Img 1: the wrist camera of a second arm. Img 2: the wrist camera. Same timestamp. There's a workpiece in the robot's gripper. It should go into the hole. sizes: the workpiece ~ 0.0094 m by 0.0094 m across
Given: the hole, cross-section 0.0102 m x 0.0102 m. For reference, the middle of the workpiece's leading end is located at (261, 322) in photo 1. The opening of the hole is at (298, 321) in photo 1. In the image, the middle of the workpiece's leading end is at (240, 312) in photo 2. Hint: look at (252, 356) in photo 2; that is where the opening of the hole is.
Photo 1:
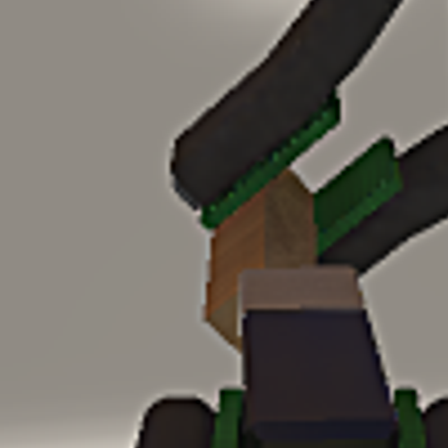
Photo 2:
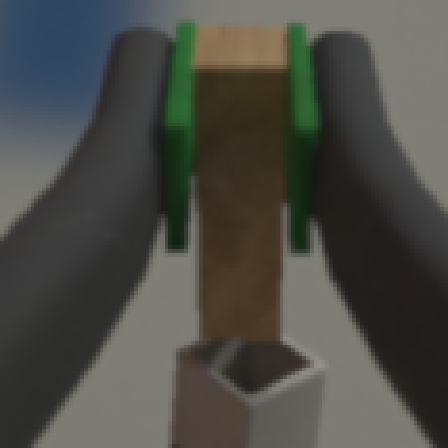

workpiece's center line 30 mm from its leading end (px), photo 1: (264, 207)
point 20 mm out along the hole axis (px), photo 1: (288, 261)
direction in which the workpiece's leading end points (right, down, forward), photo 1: [0.02, 0.59, -0.81]
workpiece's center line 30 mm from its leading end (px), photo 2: (240, 90)
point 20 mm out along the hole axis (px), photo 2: (267, 202)
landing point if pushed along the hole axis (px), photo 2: (237, 336)
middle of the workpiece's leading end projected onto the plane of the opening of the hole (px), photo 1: (262, 333)
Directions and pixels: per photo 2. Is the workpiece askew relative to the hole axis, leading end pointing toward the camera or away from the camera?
away
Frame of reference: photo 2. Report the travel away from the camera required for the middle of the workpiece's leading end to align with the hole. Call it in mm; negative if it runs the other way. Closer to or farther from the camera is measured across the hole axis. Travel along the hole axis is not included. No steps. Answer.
-3.8
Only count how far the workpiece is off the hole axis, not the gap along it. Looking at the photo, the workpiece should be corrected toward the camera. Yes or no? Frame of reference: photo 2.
Yes
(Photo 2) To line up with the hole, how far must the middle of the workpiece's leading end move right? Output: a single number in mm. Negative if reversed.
1.9
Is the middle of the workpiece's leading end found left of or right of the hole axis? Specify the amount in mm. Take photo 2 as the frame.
left, 1.9 mm
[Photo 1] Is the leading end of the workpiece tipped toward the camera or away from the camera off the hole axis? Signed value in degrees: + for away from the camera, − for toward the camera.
8
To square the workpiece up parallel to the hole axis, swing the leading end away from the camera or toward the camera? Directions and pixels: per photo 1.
toward
